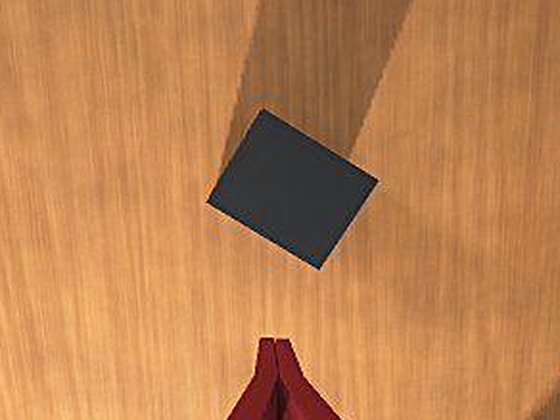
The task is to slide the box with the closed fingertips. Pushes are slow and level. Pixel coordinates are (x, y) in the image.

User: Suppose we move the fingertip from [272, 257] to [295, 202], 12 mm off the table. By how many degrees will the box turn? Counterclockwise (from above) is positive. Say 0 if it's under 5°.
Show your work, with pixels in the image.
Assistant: In the image, it goes mostly up.
The center of mass is at [285, 181]. Projected to the push's height, it's at [282, 176].
The push's line passes right of the center of mass.
Pushing up, right of the center of mass, turns it counterclockwise.
Answer: 31
